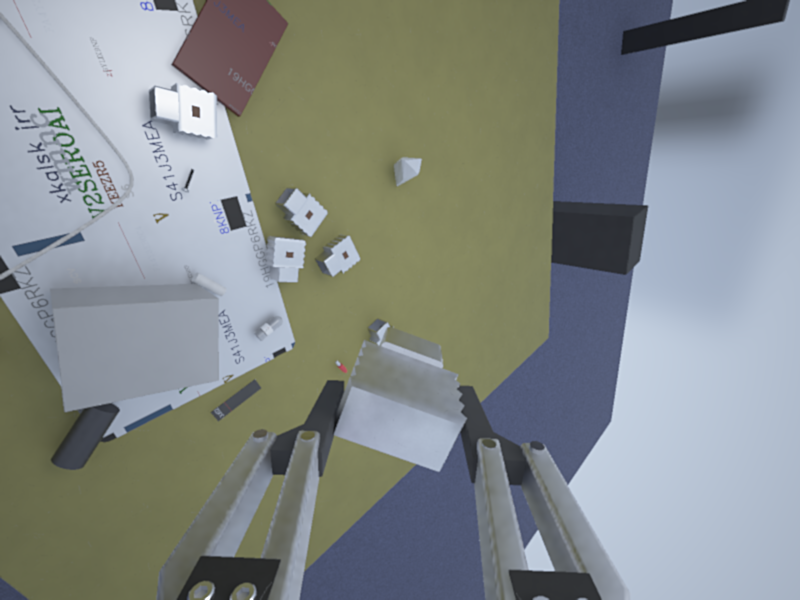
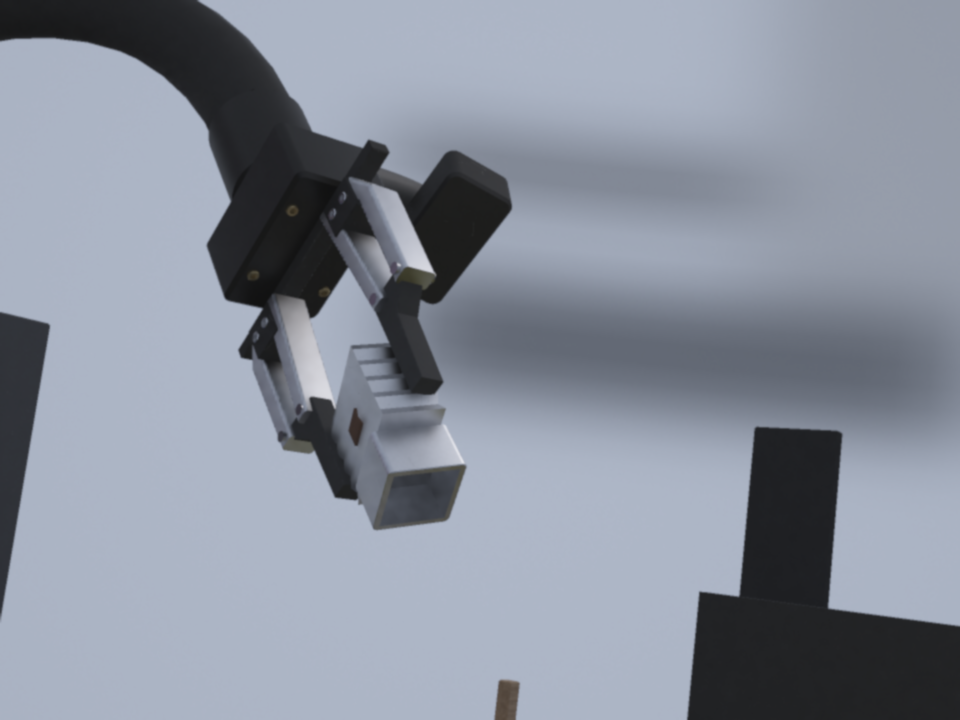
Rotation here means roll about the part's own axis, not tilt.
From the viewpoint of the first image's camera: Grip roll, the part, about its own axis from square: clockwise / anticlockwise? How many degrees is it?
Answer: clockwise, 18.2 deg
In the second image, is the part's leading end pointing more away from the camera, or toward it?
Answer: toward
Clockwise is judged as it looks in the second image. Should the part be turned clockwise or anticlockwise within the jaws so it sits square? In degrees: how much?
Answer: clockwise, 18.2 deg
